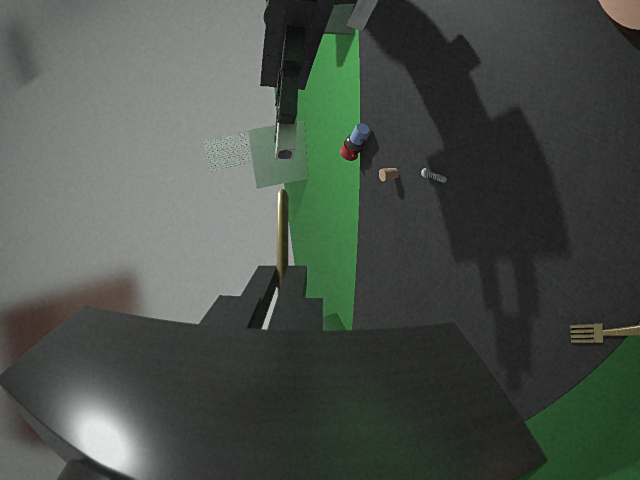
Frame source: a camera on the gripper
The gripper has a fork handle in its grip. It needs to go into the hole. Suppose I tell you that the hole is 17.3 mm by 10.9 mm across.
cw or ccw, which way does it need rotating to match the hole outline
cw
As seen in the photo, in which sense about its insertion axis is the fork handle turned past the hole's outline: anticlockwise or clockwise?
anticlockwise
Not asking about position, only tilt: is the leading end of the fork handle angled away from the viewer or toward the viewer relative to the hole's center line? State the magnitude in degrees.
7° away
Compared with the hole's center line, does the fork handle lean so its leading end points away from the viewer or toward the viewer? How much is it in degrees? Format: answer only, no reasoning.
7° away
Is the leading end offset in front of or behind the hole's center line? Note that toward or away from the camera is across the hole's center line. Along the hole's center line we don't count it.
behind
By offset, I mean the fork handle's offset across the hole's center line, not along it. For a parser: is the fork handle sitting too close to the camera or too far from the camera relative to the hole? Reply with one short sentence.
It is too far from the camera.
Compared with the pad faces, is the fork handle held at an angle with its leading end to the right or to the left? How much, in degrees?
1° left
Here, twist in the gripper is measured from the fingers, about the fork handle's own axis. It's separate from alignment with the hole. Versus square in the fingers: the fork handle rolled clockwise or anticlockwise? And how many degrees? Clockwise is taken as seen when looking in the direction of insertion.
Unclear from this view: somewhere between 3° clockwise and 26° anticlockwise. A closer look or another angle would help.
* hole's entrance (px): [285, 154]
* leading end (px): [283, 190]
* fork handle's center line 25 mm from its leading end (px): [282, 222]
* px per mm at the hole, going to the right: 1.3
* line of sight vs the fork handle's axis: 66°
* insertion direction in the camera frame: [0.00, -0.99, 0.11]
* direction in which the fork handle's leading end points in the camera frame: [-0.03, -0.97, 0.22]
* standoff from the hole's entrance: 2.92 cm
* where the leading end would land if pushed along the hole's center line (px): [284, 156]
